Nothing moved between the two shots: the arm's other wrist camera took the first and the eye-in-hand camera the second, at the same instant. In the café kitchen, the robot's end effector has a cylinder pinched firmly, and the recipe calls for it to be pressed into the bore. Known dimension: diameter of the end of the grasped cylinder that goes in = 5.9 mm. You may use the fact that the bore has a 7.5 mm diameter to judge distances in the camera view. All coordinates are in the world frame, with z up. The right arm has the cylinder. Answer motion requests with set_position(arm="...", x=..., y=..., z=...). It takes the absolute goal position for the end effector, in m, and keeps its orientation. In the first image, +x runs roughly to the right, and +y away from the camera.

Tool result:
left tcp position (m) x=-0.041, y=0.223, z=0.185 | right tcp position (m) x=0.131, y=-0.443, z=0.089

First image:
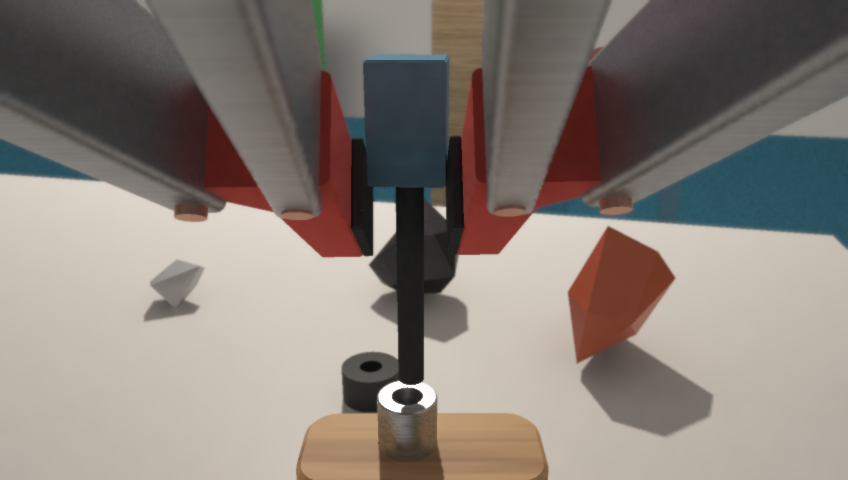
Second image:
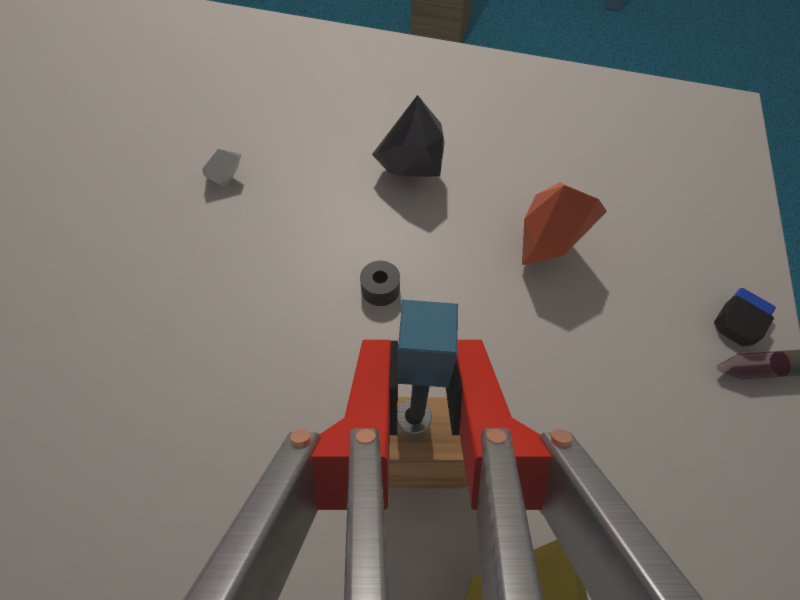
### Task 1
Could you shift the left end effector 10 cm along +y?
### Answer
set_position(arm="left", x=-0.041, y=0.323, z=0.185)
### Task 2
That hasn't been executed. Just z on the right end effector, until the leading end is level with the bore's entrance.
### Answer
set_position(arm="right", x=0.131, y=-0.443, z=0.084)
